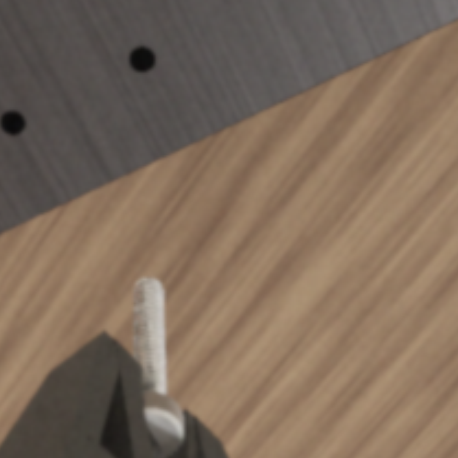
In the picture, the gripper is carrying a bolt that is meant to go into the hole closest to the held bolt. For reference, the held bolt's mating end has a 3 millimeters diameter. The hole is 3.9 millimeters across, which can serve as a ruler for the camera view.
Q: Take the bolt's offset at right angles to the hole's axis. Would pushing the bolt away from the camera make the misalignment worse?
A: No
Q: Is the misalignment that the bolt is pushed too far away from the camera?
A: No
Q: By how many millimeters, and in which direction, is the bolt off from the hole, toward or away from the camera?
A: 1.1 mm toward the camera
